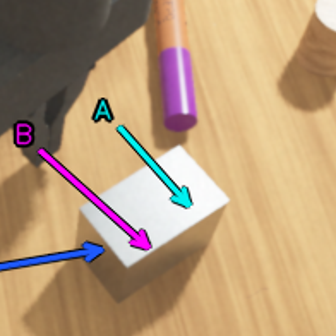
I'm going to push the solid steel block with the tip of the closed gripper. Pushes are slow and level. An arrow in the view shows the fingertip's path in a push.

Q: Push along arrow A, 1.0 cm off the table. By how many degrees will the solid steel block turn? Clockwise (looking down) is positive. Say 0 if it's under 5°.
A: 32
